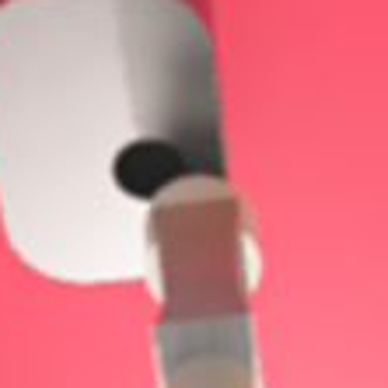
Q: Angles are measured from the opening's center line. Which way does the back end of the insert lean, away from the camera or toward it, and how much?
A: Toward the camera, 3 degrees.

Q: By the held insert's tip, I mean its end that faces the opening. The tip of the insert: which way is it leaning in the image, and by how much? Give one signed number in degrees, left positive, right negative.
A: 2°

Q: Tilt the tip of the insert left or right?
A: Right

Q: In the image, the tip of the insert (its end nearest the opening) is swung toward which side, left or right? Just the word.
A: left

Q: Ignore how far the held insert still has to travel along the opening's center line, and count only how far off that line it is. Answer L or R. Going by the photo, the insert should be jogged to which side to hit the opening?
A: L

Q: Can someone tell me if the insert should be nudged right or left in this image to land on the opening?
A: It should be nudged left.

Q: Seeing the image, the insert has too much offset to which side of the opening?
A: The right

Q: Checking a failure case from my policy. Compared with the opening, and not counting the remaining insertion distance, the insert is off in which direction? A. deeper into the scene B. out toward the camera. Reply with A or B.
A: A

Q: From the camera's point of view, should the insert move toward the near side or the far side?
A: Toward the near side.
